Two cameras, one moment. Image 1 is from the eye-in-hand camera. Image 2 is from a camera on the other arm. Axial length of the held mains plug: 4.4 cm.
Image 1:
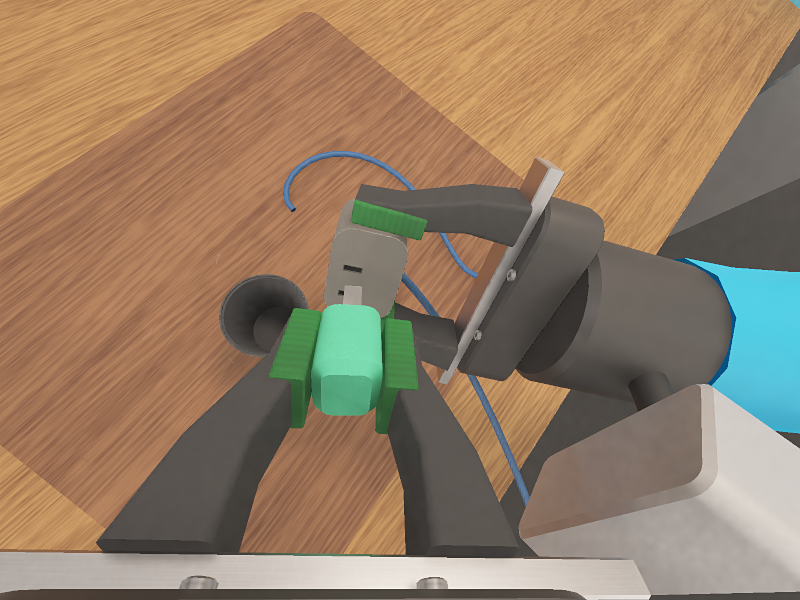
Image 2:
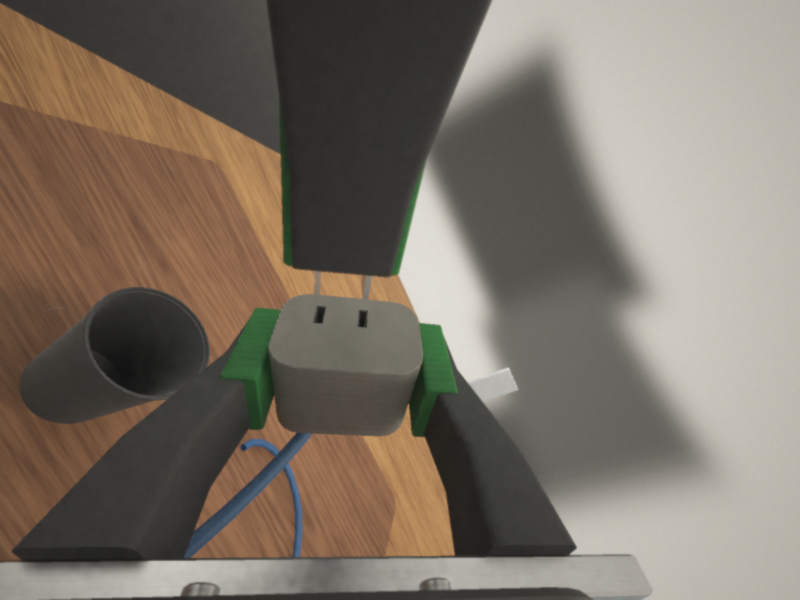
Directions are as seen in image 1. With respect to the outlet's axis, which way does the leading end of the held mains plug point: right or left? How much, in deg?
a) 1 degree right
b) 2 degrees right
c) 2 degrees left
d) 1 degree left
c
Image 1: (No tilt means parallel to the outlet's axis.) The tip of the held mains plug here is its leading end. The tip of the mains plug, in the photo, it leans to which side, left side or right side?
left
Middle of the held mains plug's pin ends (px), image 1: (352, 300)
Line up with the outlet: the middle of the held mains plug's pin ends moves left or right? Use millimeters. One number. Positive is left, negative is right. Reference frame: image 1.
2.1
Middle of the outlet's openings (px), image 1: (349, 282)
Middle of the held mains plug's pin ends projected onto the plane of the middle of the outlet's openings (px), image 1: (354, 284)
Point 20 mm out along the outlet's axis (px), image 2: (345, 259)
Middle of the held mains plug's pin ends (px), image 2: (341, 291)
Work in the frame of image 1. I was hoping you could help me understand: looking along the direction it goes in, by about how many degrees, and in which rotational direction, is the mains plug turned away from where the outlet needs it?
8° counterclockwise
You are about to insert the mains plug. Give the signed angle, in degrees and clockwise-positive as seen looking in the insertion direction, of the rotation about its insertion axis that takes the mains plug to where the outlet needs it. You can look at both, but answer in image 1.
+8°
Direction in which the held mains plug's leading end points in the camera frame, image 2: [-0.19, 0.74, 0.64]
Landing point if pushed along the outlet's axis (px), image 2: (338, 321)
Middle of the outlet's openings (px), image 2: (341, 316)
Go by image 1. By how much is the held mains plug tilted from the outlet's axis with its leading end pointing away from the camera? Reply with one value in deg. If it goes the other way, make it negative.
1
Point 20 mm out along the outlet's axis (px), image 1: (344, 313)
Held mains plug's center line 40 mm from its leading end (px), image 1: (346, 384)
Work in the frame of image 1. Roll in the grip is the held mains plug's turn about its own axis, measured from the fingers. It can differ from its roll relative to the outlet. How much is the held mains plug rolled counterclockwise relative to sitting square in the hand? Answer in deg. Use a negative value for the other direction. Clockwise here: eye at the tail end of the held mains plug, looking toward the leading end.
3
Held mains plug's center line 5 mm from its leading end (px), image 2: (342, 277)
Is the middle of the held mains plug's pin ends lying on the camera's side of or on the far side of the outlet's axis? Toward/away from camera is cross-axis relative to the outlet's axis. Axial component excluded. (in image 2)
Camera's side
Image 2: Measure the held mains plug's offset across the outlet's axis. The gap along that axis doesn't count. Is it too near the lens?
Yes
